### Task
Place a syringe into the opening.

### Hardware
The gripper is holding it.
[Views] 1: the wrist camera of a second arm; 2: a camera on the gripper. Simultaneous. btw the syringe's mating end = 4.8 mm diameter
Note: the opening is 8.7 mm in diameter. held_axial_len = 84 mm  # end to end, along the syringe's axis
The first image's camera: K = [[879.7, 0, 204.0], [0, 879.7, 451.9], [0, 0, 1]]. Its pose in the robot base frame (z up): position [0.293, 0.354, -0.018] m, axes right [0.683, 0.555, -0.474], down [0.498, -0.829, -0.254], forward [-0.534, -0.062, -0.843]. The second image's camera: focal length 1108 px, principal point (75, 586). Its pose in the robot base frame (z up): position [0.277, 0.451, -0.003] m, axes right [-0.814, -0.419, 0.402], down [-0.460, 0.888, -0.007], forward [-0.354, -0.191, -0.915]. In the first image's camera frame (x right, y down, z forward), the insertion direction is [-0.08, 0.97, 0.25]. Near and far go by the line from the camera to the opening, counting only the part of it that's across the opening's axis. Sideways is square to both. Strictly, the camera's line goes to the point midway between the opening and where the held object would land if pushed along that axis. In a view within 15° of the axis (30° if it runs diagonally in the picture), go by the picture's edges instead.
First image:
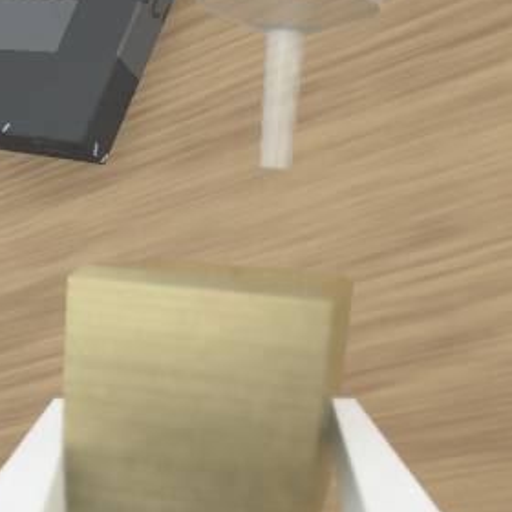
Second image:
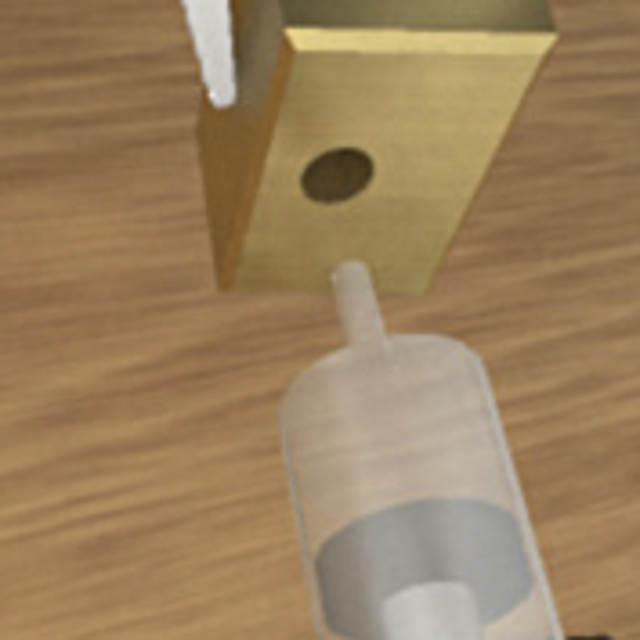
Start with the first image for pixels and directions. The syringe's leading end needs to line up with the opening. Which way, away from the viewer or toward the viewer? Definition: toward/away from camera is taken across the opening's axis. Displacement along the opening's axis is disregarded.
Toward
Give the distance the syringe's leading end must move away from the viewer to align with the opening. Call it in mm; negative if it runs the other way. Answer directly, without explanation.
-2
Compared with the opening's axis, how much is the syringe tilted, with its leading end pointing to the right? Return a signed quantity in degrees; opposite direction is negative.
+1
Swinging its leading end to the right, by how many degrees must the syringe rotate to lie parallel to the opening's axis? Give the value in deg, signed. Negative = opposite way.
-1
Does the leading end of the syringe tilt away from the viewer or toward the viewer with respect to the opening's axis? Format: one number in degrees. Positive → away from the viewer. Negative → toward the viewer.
+1
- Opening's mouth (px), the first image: (263, 273)
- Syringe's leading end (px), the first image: (275, 168)
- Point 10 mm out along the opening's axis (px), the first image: (270, 191)
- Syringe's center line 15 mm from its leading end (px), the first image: (285, 38)
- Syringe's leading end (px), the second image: (349, 273)
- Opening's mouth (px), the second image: (337, 176)
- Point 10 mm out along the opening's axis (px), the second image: (350, 240)
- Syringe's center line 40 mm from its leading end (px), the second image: (420, 577)
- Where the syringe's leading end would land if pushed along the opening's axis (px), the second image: (332, 190)
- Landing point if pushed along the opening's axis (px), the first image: (265, 273)
